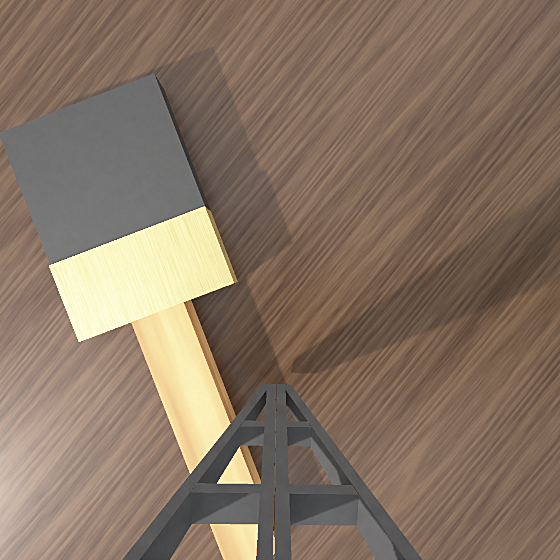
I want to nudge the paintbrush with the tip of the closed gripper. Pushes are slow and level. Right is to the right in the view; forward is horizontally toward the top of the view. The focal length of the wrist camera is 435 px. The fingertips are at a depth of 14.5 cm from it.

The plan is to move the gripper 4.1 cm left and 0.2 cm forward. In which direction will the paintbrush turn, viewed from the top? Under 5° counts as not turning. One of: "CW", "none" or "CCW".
CW
